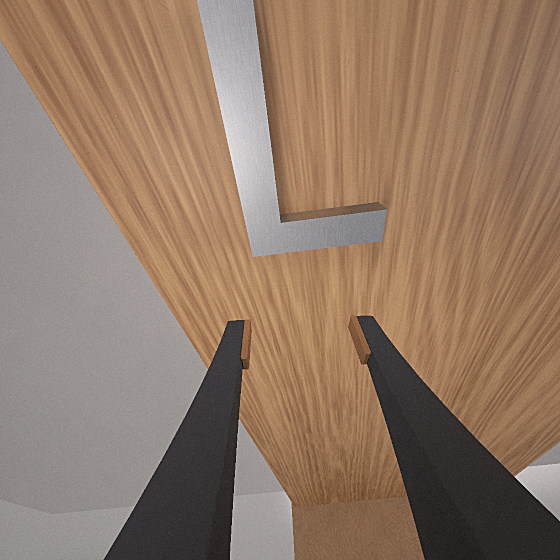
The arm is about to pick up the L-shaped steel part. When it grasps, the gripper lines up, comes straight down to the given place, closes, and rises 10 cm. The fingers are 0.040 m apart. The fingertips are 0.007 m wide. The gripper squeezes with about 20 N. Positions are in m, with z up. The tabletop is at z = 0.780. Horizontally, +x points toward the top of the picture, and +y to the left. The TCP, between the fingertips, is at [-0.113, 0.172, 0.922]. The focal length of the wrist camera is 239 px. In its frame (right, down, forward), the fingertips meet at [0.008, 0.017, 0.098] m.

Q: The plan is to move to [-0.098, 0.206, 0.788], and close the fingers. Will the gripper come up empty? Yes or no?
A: Yes
